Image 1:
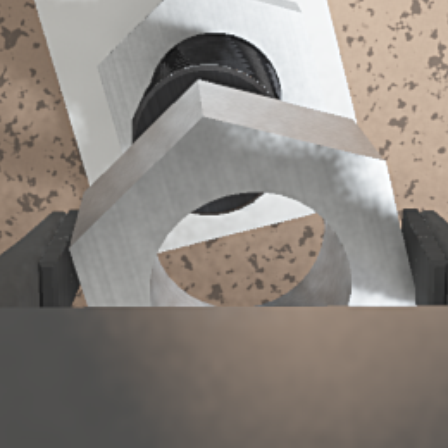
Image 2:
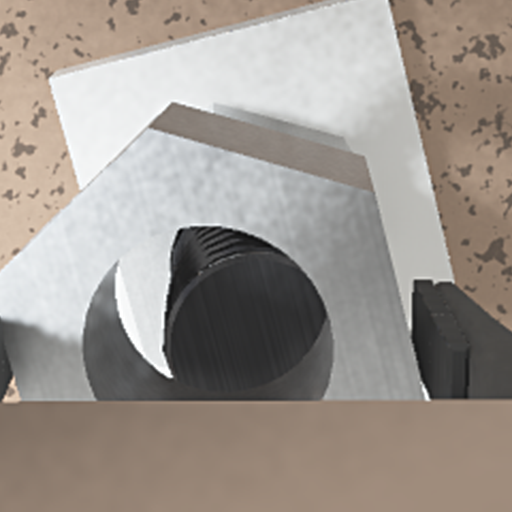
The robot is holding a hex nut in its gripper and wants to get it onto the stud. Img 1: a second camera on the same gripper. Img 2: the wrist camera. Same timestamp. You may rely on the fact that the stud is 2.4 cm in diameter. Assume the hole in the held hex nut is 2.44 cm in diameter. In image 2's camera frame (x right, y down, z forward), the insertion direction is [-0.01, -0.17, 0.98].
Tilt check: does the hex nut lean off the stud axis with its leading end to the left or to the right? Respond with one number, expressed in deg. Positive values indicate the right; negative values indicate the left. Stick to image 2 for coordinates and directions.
4
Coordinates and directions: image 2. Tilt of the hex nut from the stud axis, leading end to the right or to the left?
Right
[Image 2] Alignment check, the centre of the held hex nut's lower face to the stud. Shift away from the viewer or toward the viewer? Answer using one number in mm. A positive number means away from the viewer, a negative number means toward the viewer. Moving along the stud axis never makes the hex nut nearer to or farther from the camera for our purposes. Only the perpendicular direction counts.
10
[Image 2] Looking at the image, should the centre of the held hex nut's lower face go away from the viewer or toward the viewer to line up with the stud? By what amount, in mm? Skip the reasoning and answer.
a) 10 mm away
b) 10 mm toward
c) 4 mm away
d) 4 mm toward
a
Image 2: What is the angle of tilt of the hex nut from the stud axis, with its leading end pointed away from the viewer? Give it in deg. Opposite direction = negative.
2
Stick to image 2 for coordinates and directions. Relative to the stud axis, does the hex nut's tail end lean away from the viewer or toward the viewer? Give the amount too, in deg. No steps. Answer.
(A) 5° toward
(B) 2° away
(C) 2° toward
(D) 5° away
C
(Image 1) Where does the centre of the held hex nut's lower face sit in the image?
(239, 227)
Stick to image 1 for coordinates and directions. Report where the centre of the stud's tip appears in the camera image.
(208, 142)
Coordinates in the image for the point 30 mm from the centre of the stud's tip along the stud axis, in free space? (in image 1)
(199, 204)
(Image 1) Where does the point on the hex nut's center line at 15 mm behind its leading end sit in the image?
(247, 270)
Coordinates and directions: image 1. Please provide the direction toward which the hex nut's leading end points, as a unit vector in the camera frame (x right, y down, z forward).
[-0.09, -0.21, 0.97]
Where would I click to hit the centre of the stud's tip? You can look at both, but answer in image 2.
(258, 345)
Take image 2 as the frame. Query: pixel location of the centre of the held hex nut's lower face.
(222, 289)
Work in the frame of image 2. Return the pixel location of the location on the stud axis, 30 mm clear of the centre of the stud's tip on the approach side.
(269, 457)
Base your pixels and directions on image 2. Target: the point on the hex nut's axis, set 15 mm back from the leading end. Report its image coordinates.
(211, 331)
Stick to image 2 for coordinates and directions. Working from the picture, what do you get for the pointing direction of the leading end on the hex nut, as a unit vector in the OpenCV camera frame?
[0.07, -0.14, 0.99]
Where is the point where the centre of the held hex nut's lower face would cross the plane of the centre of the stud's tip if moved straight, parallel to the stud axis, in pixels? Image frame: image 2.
(221, 265)
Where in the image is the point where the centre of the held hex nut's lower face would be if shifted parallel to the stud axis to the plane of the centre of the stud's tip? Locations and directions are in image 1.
(239, 208)
